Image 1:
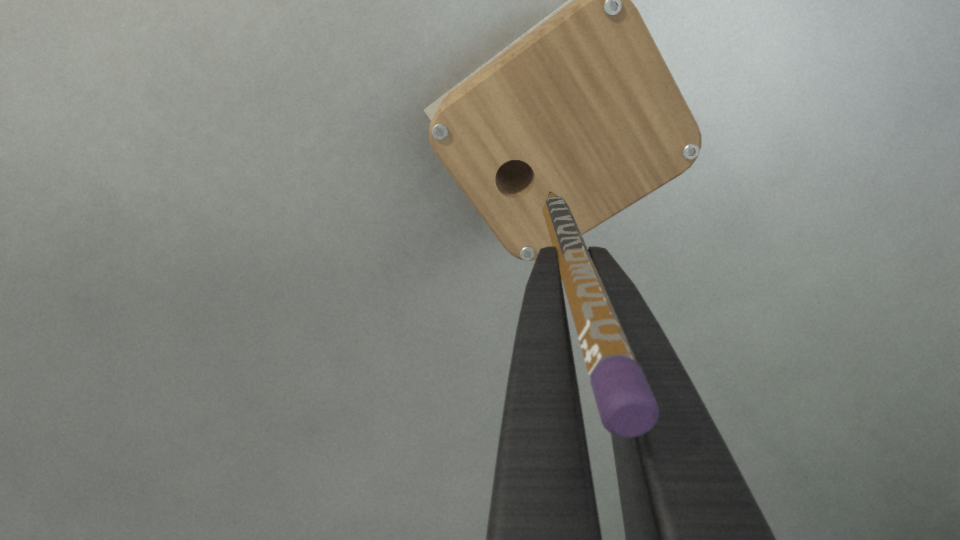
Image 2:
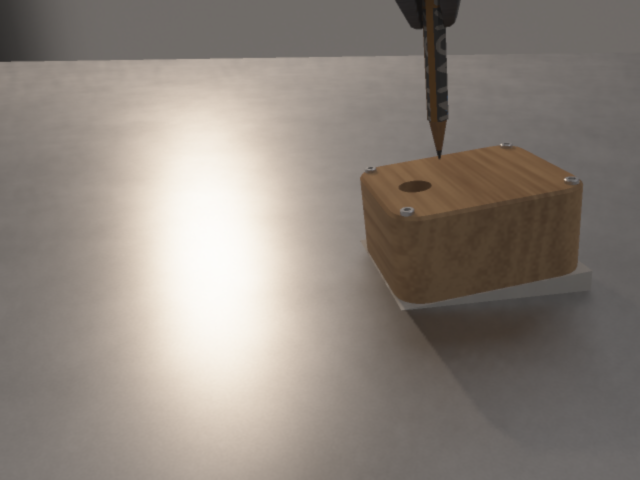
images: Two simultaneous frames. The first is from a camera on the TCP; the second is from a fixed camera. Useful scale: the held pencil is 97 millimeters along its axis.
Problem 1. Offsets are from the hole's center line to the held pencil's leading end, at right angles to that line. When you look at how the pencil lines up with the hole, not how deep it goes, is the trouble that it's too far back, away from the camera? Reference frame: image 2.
No
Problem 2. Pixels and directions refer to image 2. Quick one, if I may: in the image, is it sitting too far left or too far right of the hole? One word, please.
right
